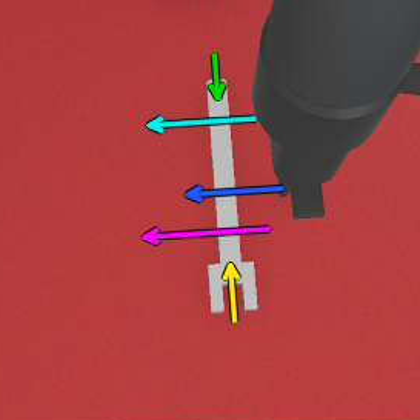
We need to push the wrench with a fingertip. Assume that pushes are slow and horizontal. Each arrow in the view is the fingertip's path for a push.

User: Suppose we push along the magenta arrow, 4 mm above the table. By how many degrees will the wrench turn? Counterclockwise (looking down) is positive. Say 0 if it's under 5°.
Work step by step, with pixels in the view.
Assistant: The push goes from (268, 229) to (144, 237).
In the view, it goes mostly left.
The center of mass is at (225, 202).
The push's line passes below the center of mass.
Pushing left, below the center of mass, turns it clockwise.
Answer: -40
